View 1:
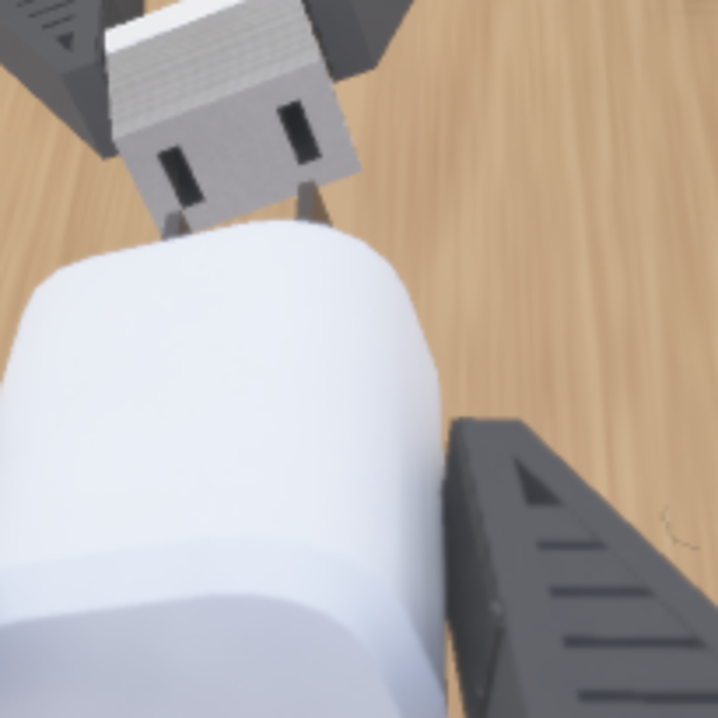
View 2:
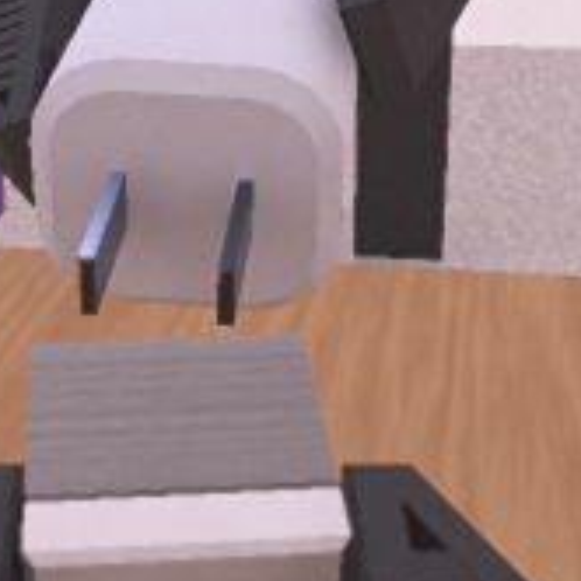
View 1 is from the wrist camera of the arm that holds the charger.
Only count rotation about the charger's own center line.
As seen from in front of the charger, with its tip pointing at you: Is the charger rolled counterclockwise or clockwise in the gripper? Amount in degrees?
clockwise, 21.2°
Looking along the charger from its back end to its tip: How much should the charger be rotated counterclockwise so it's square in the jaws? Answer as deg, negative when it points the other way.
-21.2
